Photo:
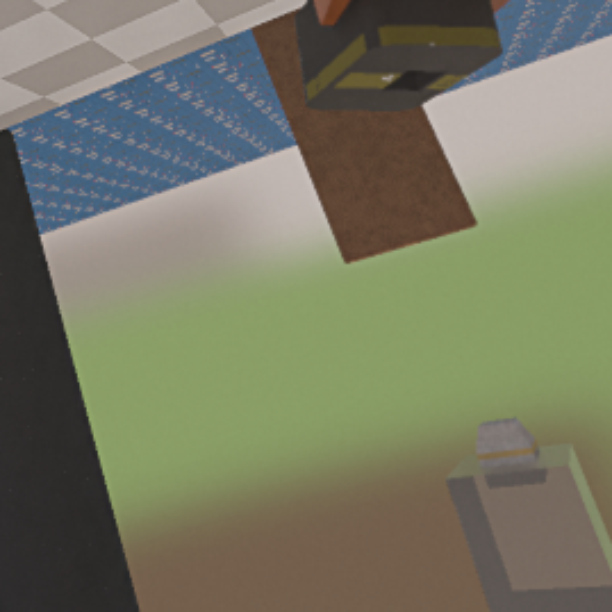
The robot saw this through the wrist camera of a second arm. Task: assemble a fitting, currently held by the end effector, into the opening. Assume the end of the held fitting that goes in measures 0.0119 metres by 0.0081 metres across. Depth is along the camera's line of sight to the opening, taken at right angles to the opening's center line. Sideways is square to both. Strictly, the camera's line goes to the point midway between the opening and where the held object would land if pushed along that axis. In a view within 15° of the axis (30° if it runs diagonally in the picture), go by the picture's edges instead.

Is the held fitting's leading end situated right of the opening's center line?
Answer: Yes
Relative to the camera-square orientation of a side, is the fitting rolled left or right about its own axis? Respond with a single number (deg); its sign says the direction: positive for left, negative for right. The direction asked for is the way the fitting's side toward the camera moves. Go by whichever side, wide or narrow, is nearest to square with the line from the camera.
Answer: 6
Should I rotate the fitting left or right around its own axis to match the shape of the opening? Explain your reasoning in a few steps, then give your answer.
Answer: Across its leading end, its midline runs from (480, 424) to (514, 419)
Matched to the opening, that would run from (482, 424) to (511, 419)
So it's rolled about 37° left
Answer: Right
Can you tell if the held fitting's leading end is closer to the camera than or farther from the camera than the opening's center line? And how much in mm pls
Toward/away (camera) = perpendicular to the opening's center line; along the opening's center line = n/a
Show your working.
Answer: Leading end at (497, 422), opening at (413, 82)
Gap along the axis ≈ 65.3 mm
Pushed straight in, it lands at (426, 64)
Its miss has a component of 15.3 px closer to the camera
Scale that way ≈ 1.57 px/mm
Offset = 15.3 / 1.57 = 9.7 mm
Answer: Closer, 9.7 mm
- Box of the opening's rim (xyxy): [380, 71, 448, 92]
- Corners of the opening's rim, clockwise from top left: (380, 91), (408, 71), (448, 72), (418, 92)
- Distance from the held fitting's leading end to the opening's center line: 10.2 mm
